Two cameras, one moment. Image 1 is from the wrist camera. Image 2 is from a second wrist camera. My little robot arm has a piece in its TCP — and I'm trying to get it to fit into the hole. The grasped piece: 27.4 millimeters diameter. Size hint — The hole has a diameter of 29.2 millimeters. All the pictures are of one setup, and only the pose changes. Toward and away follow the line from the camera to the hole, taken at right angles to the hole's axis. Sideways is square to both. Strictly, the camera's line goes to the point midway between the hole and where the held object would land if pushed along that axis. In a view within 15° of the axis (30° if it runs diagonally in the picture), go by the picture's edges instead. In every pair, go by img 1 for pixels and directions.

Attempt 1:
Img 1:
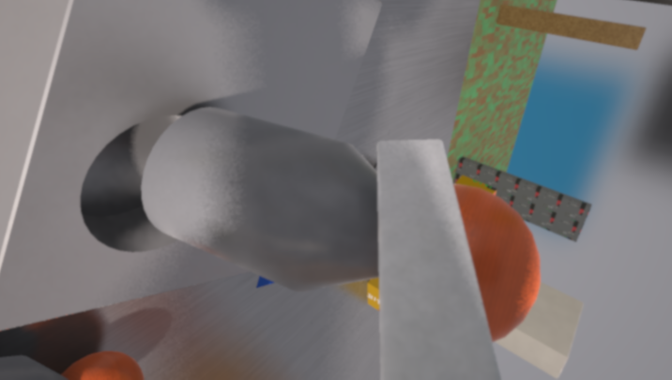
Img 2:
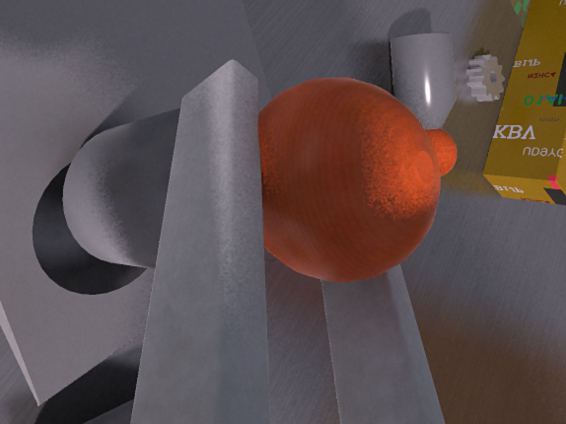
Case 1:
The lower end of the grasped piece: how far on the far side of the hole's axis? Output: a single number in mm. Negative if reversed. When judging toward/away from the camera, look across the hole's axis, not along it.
+2
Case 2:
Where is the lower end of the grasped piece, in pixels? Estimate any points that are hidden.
x=201, y=171
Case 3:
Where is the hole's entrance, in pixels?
x=165, y=185
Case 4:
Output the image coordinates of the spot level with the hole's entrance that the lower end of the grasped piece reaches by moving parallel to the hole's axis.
x=193, y=166
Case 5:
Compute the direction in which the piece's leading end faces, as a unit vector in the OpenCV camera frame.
[-0.90, -0.25, 0.35]

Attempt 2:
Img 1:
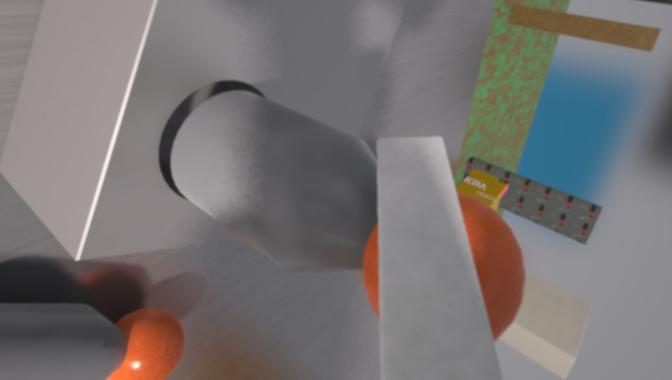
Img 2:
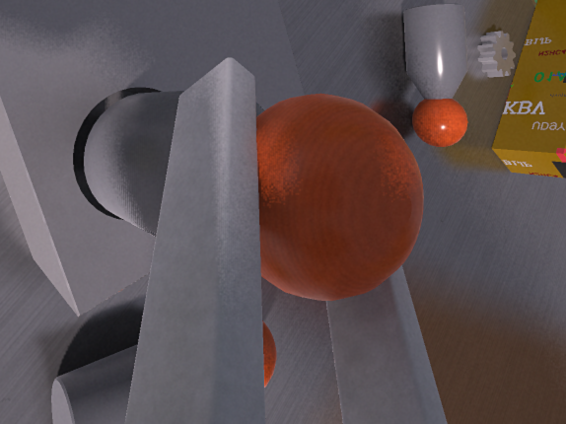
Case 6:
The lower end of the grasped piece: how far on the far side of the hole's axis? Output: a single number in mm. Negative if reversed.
+1
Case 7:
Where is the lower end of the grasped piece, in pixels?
x=230, y=149
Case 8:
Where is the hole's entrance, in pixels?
x=224, y=143
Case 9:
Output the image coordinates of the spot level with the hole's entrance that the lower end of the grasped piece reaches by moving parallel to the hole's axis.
x=225, y=146
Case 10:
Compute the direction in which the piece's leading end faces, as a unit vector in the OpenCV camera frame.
[-0.80, -0.35, 0.49]

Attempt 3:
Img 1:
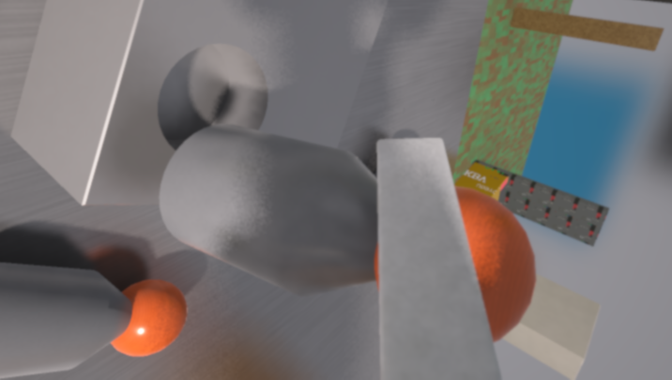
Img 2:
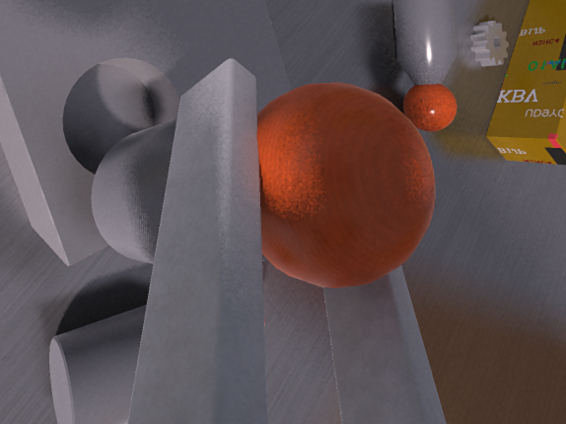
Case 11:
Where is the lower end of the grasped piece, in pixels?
x=217, y=184
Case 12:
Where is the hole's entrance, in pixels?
x=219, y=105
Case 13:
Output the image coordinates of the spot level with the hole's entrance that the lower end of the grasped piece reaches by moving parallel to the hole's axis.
x=186, y=165
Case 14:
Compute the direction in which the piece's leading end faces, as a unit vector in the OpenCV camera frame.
[-0.87, -0.20, 0.45]

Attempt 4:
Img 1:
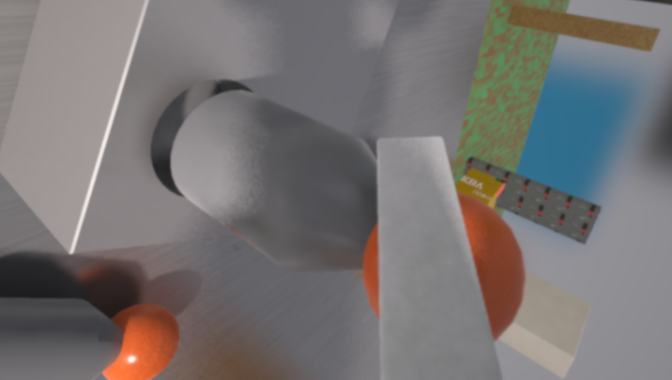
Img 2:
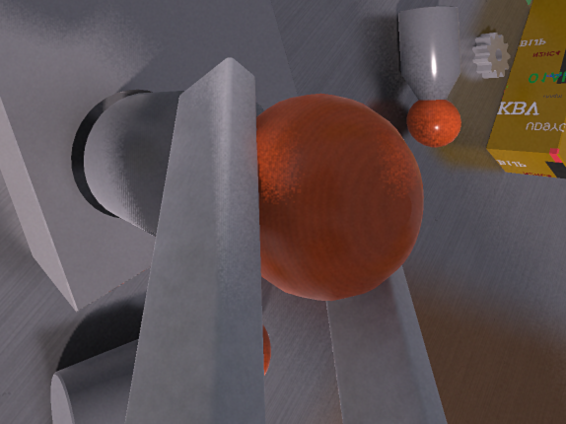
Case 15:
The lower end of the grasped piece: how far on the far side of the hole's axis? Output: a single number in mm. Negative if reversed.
0
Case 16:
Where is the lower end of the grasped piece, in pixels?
x=230, y=149
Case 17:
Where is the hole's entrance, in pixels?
x=215, y=140
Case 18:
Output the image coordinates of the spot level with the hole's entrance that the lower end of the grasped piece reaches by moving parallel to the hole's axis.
x=215, y=140
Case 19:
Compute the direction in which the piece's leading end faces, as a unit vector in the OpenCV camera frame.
[-0.80, -0.35, 0.49]
